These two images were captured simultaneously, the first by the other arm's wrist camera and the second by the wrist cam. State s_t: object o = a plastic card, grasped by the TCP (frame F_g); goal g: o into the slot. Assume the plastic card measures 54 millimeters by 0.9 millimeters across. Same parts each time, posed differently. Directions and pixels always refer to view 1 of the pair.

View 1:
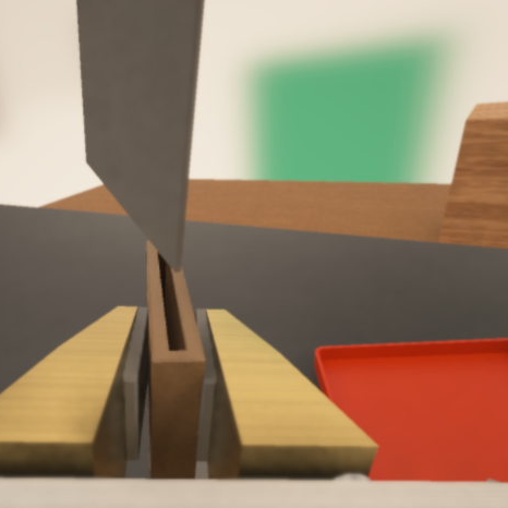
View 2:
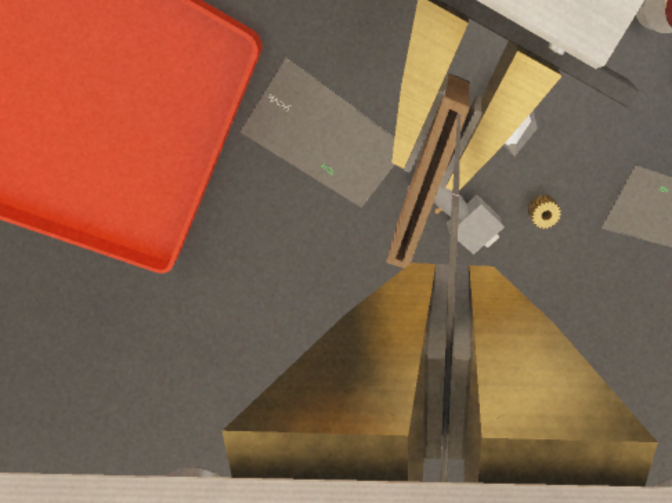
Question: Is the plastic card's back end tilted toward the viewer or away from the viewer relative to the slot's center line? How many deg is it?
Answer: Toward, 7°
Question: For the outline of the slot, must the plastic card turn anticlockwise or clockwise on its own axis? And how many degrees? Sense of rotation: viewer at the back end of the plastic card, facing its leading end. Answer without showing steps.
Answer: Clockwise, 18°
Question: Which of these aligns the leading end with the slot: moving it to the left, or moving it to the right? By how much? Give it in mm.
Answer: Right, 9 mm
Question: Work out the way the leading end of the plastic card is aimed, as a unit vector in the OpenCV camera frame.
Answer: [-0.10, 0.81, 0.58]

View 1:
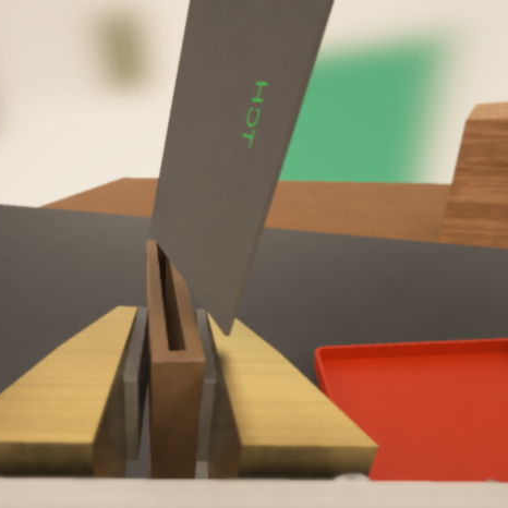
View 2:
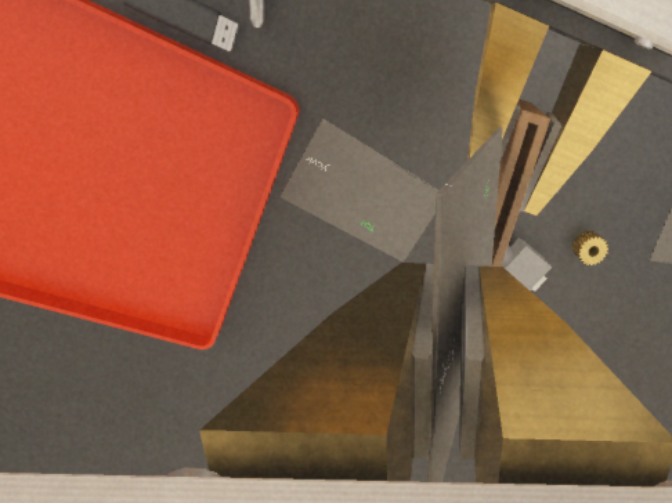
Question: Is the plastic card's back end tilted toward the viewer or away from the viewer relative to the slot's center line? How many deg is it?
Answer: 0°
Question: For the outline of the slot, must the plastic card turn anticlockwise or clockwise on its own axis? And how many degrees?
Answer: Clockwise, 13°
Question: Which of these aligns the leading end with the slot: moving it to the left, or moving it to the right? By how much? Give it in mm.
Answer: Left, 3 mm
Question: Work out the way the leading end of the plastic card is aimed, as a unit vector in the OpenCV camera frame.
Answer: [-0.22, 0.86, 0.46]

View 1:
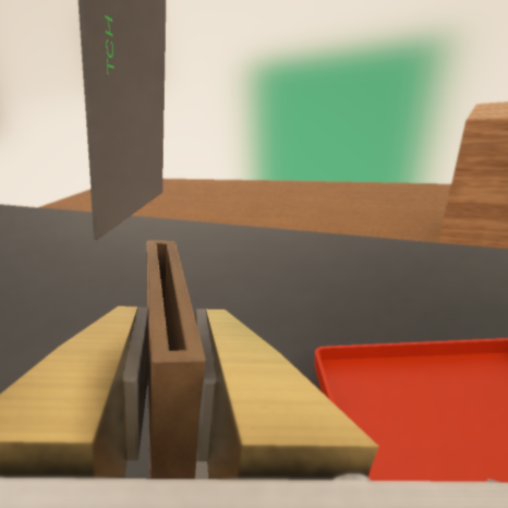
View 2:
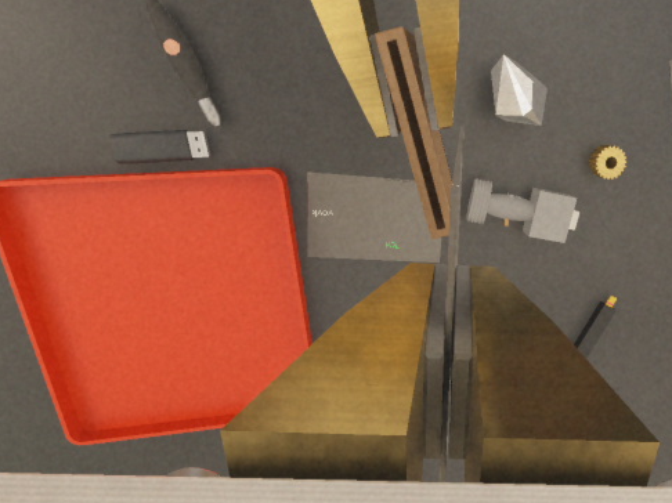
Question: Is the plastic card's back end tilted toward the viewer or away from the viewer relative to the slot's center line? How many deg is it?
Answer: 0°
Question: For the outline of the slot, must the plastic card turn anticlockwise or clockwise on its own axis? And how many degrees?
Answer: Anticlockwise, 16°
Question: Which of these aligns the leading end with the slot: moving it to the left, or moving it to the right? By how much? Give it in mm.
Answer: Right, 7 mm
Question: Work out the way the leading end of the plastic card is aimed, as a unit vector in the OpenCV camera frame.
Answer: [-0.06, 0.87, 0.48]

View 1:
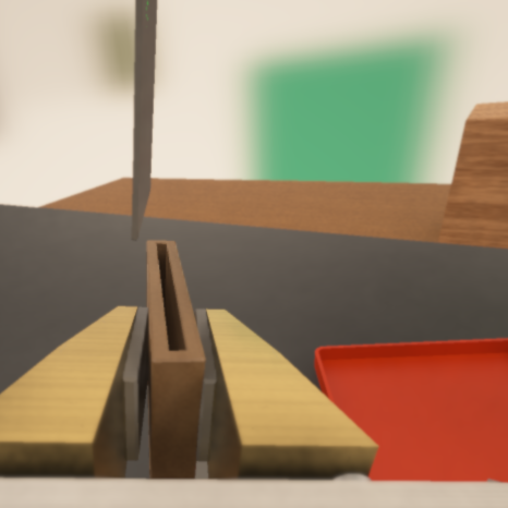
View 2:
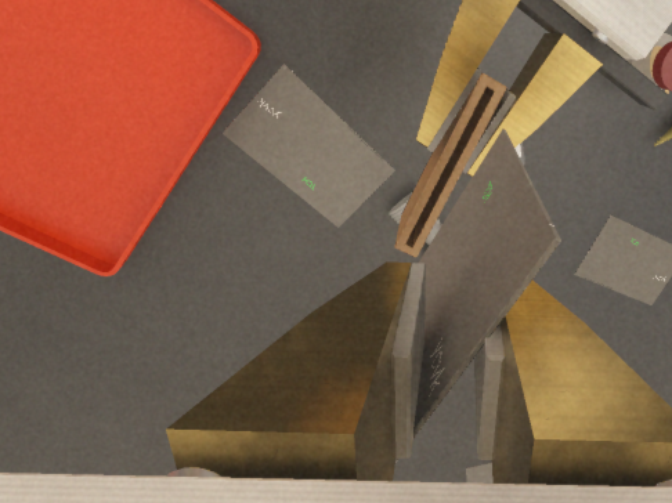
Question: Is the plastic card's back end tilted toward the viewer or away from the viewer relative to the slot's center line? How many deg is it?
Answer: Away, 2°
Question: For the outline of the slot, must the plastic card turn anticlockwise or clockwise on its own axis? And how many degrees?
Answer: Anticlockwise, 3°
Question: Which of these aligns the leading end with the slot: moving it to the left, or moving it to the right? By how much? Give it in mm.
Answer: Right, 5 mm
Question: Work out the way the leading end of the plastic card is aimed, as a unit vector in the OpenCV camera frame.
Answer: [-0.09, 0.89, 0.45]

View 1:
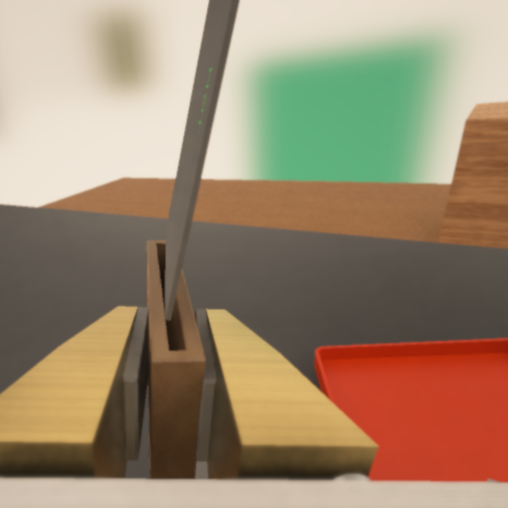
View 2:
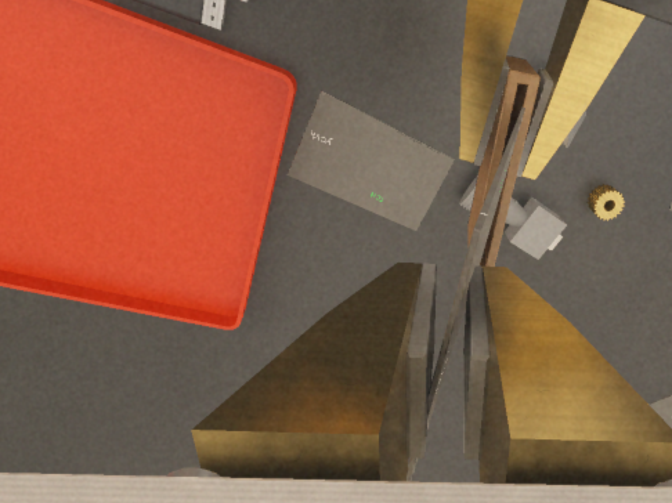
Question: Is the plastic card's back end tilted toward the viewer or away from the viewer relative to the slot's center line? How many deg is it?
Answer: 0°
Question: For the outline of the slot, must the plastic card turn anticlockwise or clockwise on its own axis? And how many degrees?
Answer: Anticlockwise, 3°
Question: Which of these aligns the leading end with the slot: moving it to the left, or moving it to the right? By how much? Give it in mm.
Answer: 0 mm
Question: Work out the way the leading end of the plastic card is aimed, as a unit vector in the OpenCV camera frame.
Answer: [-0.22, 0.86, 0.46]
